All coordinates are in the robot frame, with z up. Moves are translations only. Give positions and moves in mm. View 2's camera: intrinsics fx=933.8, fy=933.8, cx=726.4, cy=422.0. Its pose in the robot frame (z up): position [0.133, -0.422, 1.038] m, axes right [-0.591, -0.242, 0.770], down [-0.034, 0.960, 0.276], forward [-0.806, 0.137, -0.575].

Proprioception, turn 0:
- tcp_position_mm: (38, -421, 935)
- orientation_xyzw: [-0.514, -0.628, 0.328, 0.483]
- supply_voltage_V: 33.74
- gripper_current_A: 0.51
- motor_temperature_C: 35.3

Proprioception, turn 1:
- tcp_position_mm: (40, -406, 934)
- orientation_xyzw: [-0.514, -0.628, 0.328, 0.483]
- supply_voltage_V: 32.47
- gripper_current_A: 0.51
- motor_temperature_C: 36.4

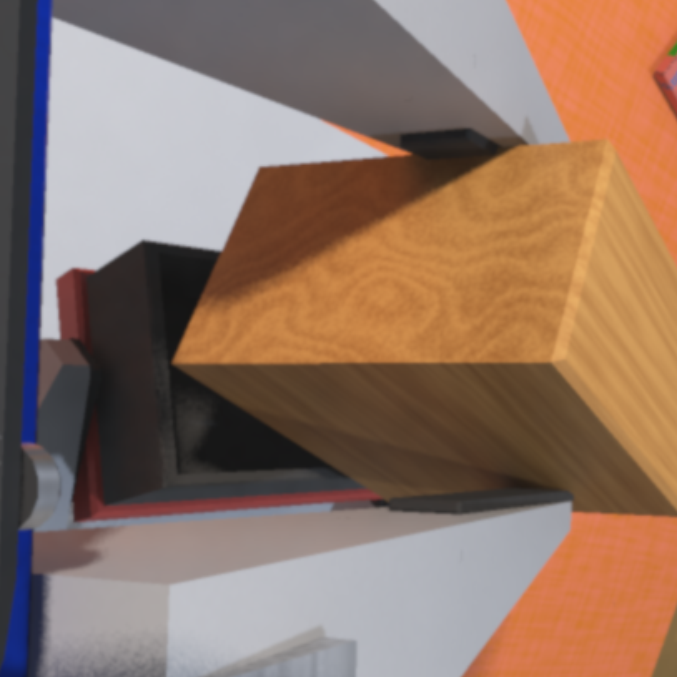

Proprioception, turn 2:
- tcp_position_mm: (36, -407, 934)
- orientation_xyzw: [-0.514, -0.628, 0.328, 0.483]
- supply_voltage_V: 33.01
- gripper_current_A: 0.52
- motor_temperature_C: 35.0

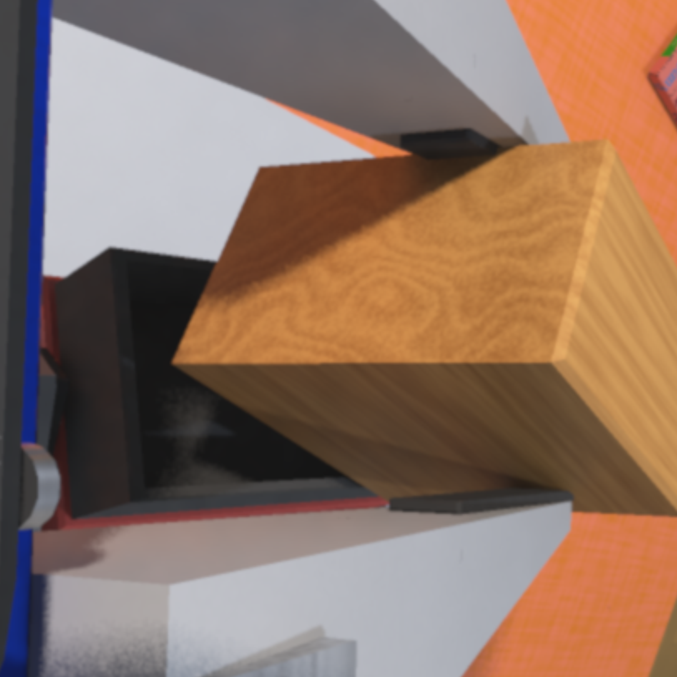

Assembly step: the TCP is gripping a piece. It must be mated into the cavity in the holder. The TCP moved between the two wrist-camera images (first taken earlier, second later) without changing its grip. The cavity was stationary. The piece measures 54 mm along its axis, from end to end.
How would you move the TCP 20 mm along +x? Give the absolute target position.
(56, -407, 934)
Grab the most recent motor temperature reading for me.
35.0 C
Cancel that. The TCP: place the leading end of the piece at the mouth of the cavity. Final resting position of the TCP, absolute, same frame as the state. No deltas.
(35, -401, 927)
